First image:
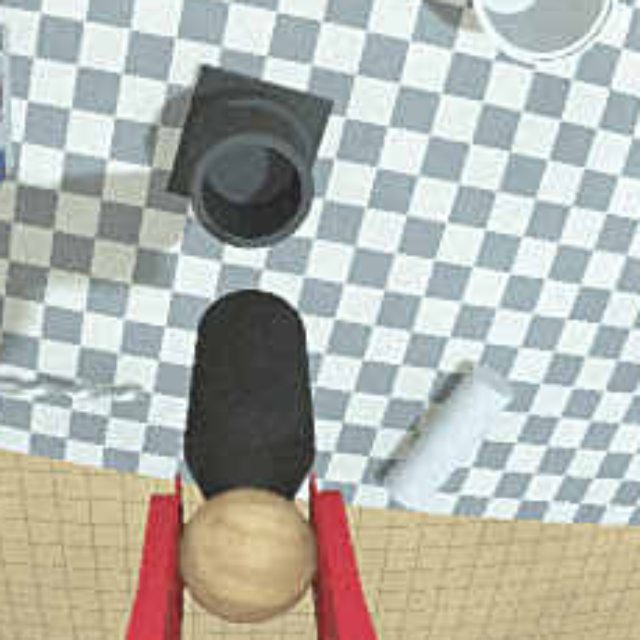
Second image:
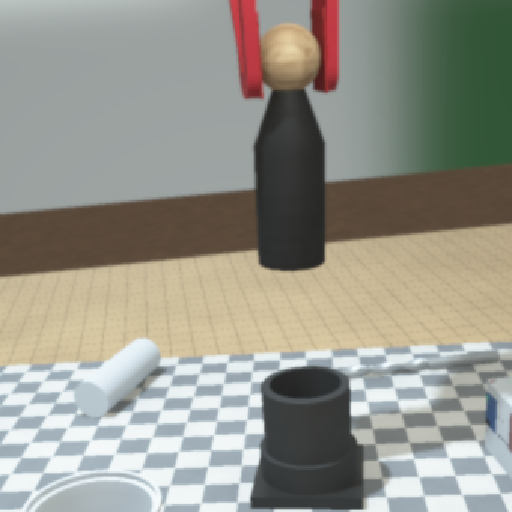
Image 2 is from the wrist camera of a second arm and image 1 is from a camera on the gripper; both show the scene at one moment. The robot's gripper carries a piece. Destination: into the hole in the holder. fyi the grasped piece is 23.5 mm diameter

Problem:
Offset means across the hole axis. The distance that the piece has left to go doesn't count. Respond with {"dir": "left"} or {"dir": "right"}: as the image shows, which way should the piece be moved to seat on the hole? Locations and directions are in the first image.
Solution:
{"dir": "right"}
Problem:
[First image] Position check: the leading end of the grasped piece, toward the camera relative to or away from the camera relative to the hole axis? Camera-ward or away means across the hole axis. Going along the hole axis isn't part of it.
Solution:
Away
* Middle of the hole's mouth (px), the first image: (251, 192)
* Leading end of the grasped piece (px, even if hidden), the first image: (251, 336)
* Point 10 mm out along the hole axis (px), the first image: (253, 208)
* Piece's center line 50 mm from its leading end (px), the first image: (248, 486)
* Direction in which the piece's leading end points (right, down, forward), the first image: [0.01, -0.34, 0.94]
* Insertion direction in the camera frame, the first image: [-0.02, -0.34, 0.94]
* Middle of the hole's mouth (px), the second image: (305, 383)
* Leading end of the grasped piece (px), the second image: (291, 262)
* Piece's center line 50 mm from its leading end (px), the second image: (288, 113)
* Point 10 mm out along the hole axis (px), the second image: (303, 356)
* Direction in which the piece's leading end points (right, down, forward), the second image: [0.04, 0.93, 0.38]
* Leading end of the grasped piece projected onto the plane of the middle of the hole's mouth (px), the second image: (297, 363)
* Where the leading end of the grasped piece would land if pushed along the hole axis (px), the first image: (247, 259)
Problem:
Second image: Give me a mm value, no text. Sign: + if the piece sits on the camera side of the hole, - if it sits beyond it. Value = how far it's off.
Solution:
-18.0
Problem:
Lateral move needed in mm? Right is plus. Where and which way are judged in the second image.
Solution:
2.4 mm
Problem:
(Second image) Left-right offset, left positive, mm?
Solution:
2.4 mm
